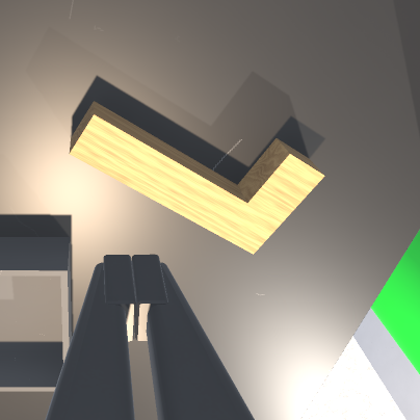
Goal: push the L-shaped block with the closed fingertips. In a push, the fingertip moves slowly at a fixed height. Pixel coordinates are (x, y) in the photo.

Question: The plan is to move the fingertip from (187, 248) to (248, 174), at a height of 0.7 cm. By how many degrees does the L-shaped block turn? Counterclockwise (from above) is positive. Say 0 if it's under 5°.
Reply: 32
